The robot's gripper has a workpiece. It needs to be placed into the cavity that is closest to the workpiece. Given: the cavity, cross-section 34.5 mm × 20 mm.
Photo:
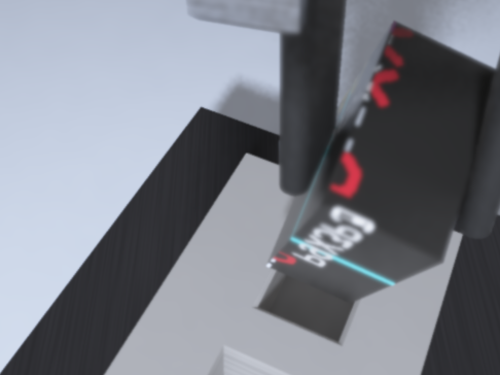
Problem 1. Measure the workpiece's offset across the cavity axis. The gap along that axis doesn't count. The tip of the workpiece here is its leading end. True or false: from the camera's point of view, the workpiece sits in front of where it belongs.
True

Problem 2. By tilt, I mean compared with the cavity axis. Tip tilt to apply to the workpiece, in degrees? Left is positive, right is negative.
-12°

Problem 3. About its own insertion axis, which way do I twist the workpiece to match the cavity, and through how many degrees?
Clockwise, through 4 degrees.

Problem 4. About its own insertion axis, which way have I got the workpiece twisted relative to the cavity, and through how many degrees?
Counterclockwise, through 4 degrees.

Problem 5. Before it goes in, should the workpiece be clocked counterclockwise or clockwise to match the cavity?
clockwise

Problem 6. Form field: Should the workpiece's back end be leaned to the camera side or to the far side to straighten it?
The back end should be leaned 17° to the far side.

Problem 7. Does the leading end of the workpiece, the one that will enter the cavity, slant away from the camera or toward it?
away

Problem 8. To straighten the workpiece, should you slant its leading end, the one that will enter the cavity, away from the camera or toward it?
toward
